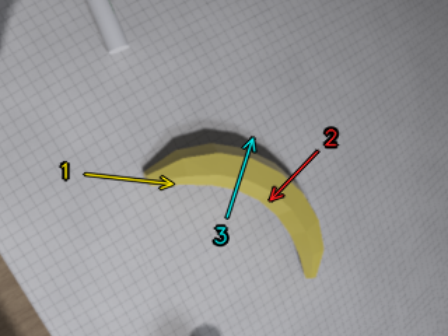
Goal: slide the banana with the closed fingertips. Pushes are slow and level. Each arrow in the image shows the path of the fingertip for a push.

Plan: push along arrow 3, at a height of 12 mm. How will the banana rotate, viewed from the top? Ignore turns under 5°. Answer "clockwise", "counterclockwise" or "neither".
clockwise
